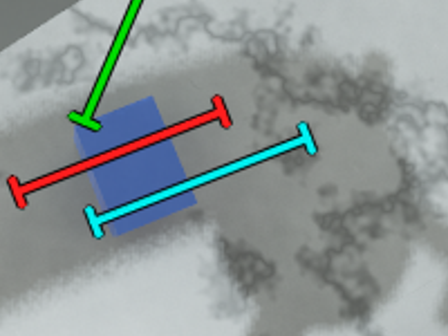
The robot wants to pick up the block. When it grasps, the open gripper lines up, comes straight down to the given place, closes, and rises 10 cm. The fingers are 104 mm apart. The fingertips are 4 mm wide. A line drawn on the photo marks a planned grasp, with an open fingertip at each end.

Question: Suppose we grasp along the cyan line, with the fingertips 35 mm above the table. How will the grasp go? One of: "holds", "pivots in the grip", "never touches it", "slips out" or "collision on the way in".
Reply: slips out
